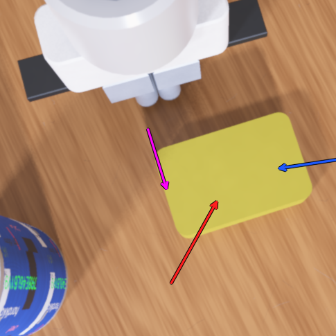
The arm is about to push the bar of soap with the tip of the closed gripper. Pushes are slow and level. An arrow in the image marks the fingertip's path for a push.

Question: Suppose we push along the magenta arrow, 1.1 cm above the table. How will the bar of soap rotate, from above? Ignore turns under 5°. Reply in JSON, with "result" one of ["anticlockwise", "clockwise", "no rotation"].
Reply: {"result": "anticlockwise"}
